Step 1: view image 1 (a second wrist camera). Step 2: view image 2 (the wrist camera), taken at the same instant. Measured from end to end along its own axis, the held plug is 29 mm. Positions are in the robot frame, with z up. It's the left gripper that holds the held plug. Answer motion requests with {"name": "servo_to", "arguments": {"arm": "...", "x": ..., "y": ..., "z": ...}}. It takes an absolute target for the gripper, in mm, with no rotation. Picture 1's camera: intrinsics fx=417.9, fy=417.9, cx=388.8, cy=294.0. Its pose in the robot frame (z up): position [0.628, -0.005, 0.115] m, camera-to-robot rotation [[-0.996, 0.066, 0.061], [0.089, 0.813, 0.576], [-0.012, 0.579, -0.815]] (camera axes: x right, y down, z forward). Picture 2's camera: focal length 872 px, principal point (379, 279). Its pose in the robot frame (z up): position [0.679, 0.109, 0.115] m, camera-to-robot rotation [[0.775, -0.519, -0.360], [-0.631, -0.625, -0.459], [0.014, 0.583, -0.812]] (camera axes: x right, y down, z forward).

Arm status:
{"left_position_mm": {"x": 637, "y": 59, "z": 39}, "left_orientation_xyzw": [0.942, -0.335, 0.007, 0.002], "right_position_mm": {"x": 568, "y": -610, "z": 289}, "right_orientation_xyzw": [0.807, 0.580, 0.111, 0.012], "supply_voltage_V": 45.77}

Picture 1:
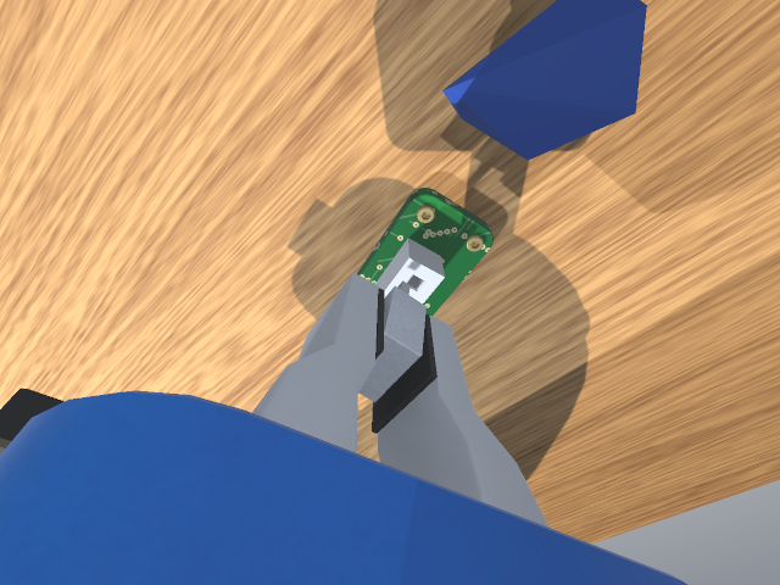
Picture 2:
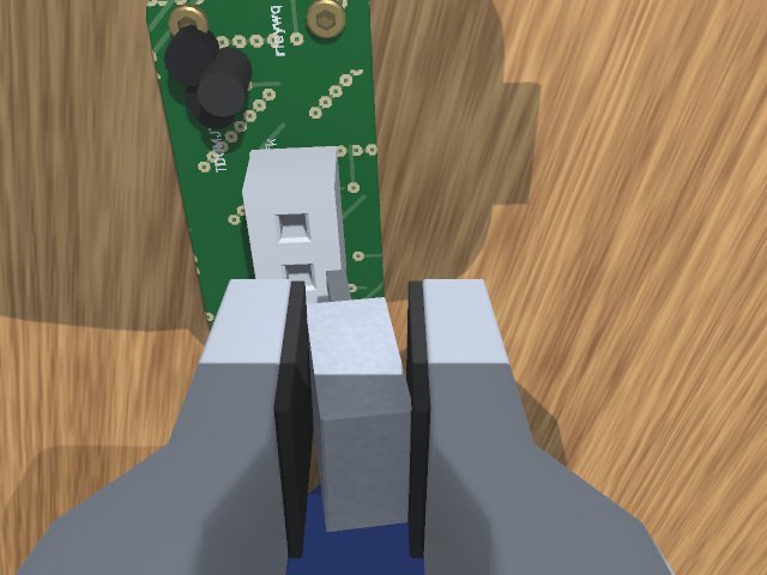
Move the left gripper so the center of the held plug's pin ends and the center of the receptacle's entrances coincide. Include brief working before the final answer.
Now at {"x": 637, "y": 59, "z": 39}
Move by {"x": -3, "y": 5, "z": -9}
x: 637 - 3 = 634
y: 59 + 5 = 64
z: 39 - 9 = 30
Answer: {"name": "servo_to", "arguments": {"arm": "left", "x": 634, "y": 64, "z": 30}}
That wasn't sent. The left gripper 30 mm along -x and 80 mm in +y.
{"name": "servo_to", "arguments": {"arm": "left", "x": 607, "y": 139, "z": 39}}
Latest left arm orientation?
[0.942, -0.335, 0.007, 0.002]
